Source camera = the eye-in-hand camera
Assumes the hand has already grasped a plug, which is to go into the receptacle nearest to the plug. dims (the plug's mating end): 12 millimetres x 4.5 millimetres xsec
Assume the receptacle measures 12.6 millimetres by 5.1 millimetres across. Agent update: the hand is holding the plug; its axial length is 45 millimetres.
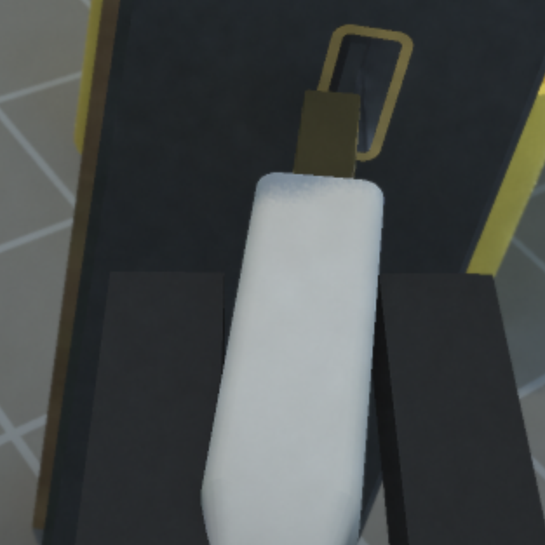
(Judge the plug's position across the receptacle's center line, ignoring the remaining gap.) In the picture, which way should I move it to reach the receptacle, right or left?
right
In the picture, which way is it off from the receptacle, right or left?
left
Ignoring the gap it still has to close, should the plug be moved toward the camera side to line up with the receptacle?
Yes
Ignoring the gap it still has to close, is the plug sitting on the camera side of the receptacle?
No
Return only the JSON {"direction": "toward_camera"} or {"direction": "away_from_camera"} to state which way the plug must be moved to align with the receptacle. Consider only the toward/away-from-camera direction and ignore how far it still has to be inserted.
{"direction": "toward_camera"}
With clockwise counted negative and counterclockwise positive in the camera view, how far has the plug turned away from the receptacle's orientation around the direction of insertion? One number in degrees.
+10°
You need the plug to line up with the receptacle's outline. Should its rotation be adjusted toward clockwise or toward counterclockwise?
It should be adjusted toward clockwise.
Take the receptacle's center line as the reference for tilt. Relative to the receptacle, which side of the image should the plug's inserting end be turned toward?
Left
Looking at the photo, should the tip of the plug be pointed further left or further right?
It should be pointed further left.
